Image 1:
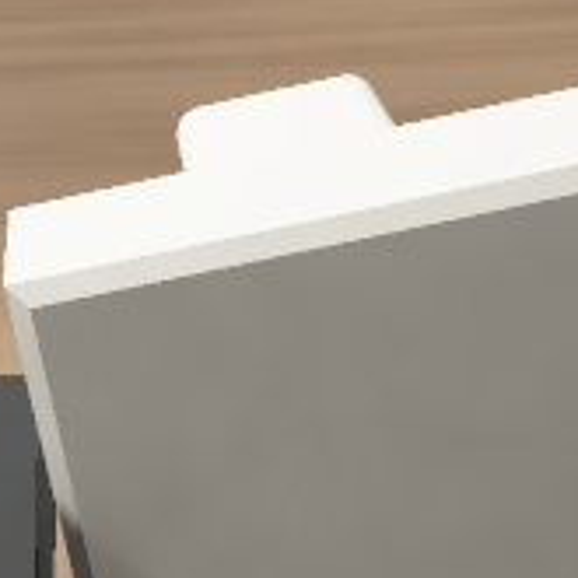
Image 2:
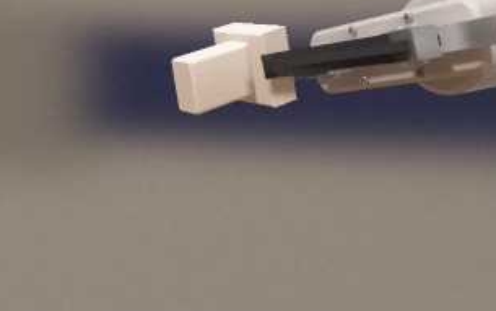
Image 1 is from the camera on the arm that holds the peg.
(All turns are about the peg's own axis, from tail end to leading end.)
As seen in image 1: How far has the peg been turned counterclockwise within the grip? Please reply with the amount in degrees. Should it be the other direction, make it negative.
14
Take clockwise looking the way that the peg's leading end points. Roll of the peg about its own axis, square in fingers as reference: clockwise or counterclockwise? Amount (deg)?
counterclockwise, 14°
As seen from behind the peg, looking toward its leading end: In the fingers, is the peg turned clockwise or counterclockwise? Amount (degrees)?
counterclockwise, 14°
